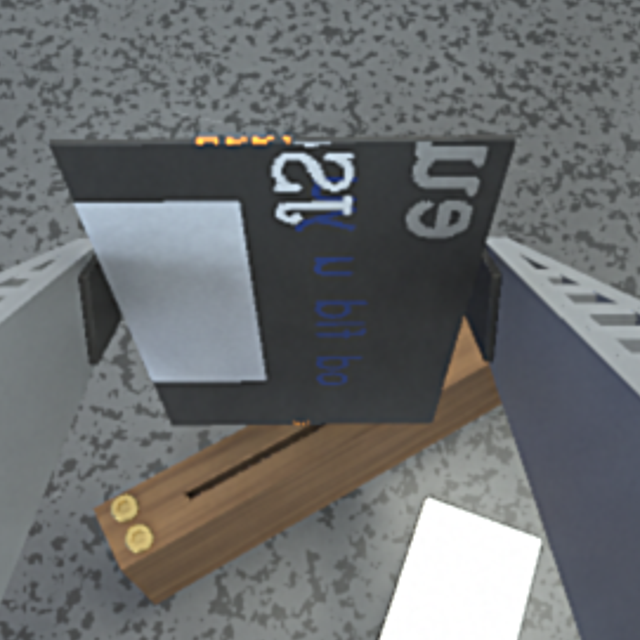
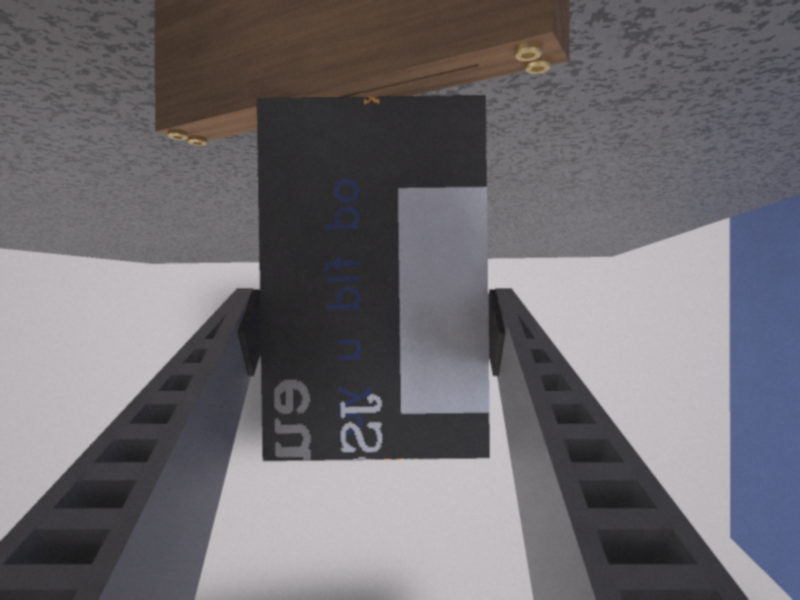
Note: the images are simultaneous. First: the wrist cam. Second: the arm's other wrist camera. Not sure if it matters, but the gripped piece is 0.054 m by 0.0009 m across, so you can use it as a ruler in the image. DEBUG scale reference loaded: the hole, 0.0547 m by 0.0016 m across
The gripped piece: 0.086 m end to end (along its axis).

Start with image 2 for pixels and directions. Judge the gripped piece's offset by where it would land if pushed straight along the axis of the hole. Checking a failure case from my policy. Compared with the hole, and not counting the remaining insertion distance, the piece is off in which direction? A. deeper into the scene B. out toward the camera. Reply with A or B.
A

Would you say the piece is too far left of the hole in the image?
No

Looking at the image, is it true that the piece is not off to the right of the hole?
No

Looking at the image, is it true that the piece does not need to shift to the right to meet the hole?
Yes

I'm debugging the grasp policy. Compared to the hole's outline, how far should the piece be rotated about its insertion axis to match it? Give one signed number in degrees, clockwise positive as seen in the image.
-30°

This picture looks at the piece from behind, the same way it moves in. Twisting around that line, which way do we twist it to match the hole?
Counterclockwise.
